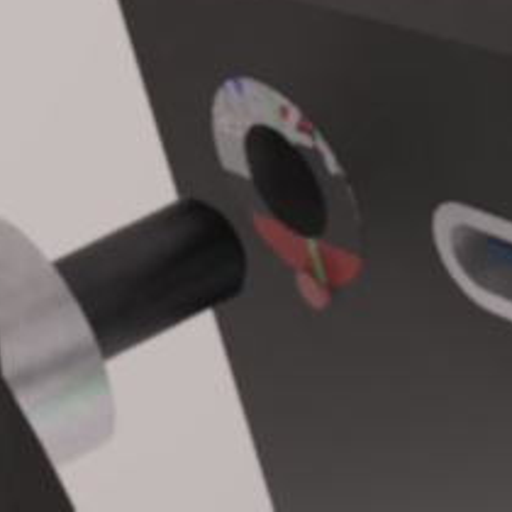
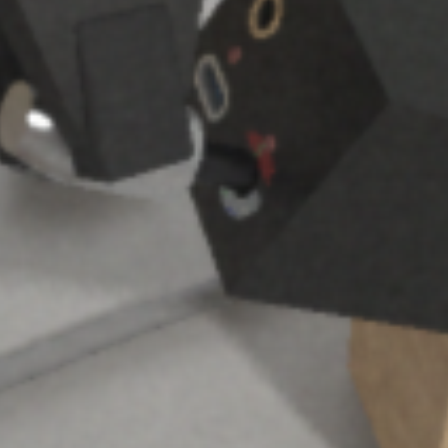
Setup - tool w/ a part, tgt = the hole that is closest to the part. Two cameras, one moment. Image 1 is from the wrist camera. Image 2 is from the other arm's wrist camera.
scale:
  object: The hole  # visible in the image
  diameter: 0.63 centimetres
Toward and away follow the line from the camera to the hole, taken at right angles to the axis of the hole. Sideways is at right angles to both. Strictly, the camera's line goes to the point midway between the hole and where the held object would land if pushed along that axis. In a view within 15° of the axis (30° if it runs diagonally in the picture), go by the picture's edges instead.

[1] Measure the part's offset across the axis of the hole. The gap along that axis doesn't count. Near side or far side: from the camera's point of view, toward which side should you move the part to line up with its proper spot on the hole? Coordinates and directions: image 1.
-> Near side

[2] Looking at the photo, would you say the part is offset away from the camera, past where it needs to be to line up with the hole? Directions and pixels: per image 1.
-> Yes

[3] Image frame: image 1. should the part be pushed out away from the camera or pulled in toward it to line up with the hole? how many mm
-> pulled in toward the camera, 3.8 mm

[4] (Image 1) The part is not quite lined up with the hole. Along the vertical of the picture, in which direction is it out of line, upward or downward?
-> Downward

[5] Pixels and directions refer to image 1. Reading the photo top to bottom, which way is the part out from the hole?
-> Toward the bottom

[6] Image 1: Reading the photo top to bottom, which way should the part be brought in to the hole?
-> Toward the top
